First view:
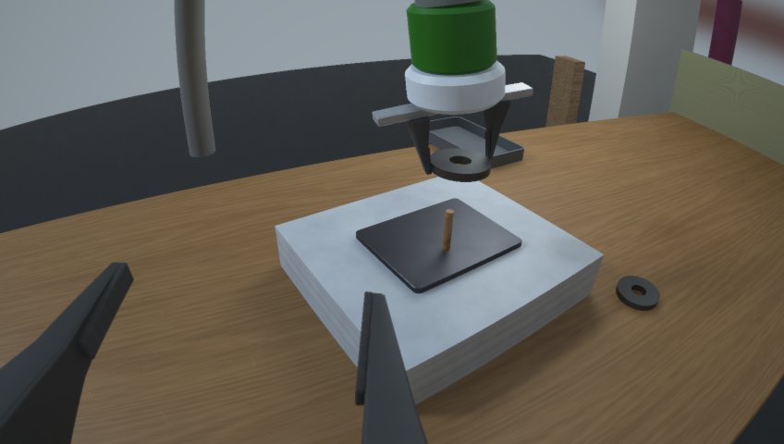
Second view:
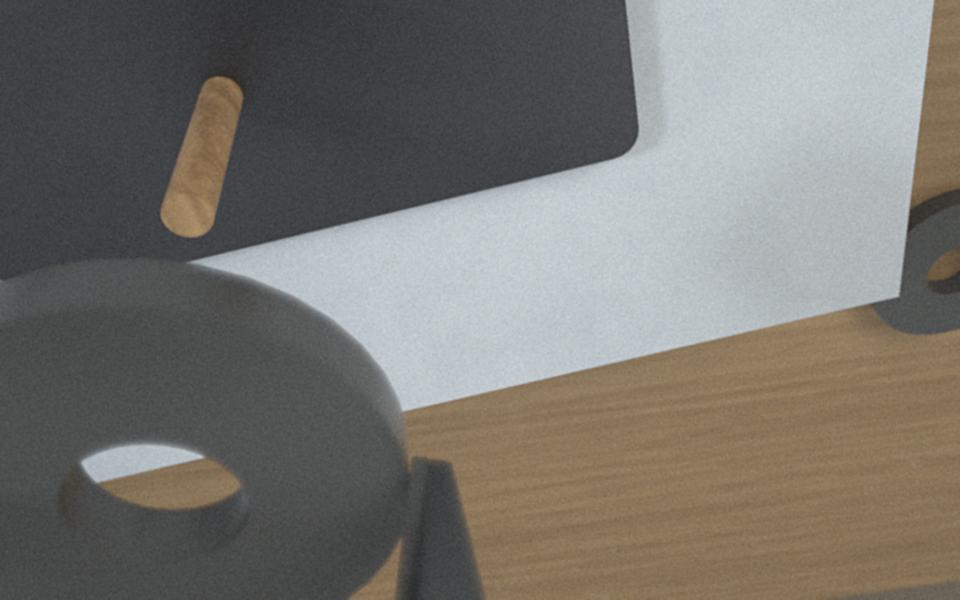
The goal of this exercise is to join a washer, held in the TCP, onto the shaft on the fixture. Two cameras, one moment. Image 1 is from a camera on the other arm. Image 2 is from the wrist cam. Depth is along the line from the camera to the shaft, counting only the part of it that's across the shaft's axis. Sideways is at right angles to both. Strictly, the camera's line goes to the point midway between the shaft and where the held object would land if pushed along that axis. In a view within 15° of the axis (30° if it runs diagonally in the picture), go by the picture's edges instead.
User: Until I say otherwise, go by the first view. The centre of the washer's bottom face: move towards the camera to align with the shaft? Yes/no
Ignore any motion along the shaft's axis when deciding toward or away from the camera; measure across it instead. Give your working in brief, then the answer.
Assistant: The first view: leading end at [459, 168], shaft at [449, 211]
The second view: leading end at [168, 453], shaft at [187, 215]
Let g be the gap along the axis, d the offset away from the first view's camera, and s the offset to the right in the first view
s ≈ 4.5 mm
In the first view it looks 32.2 mm out along the axis: 0.87 g + 0.5 d = 32.2
In the second view it looks 22.5 mm out along the axis: 0.55 g - 0.83 d + 0.11 s = 22.5
Solving: g = 37.8 mm, d = -1.4 mm
Final answer: No
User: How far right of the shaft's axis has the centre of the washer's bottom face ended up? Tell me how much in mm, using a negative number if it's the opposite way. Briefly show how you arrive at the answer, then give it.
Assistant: Leading end at [459, 168], shaft at [449, 211]
Gap along the axis ≈ 37.9 mm
Pushed straight on, it lands at [455, 212]
Its miss has a component of 5.8 px right
Scale that way ≈ 1.28 px/mm
Offset = 5.8 / 1.28 = 4.5 mm
Final answer: 4.5
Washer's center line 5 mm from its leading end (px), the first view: [460, 162]
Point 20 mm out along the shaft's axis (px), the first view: [451, 188]
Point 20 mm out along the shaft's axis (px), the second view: [159, 312]
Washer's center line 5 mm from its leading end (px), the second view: [158, 494]
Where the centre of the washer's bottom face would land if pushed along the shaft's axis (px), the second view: [217, 236]
